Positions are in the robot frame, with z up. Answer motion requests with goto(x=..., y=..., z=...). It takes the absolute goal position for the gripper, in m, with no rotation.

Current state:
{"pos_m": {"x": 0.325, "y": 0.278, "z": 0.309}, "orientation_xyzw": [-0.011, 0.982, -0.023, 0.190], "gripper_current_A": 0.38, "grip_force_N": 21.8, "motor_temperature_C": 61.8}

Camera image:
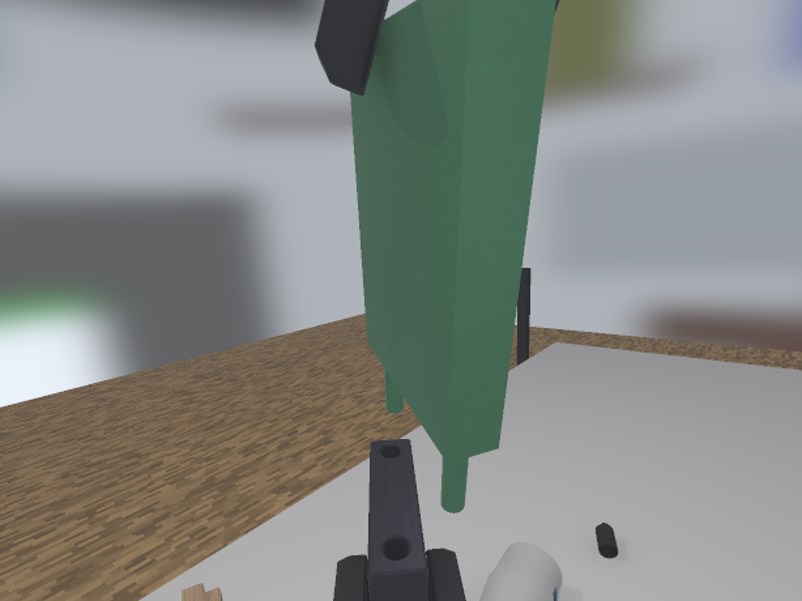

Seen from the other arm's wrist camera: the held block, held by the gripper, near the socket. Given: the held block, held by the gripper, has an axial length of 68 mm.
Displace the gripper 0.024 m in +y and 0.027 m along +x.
goto(x=0.352, y=0.302, z=0.309)
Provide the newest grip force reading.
21.8 N
